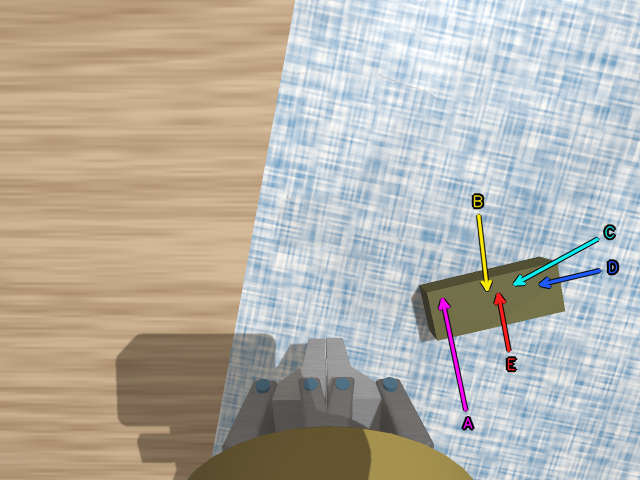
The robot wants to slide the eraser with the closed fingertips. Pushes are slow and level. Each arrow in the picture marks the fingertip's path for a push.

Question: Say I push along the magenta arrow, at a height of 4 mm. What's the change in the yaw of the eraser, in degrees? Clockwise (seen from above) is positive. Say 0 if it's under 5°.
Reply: 40
